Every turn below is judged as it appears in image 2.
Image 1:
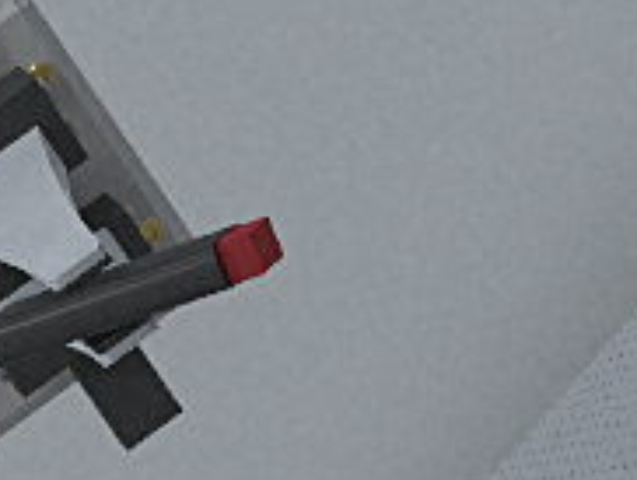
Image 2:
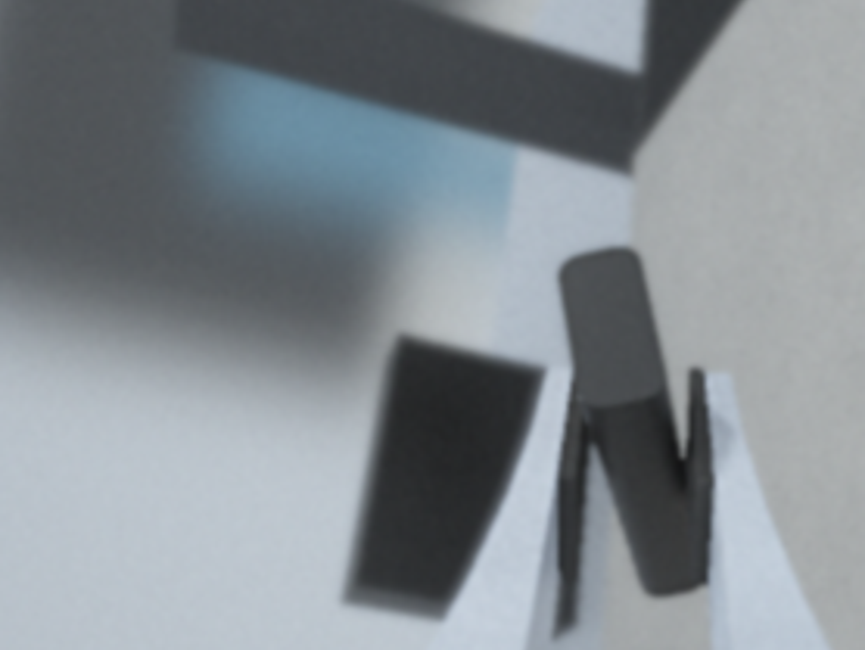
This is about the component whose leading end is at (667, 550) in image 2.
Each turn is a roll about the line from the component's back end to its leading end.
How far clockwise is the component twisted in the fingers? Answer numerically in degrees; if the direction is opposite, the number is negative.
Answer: -11.2
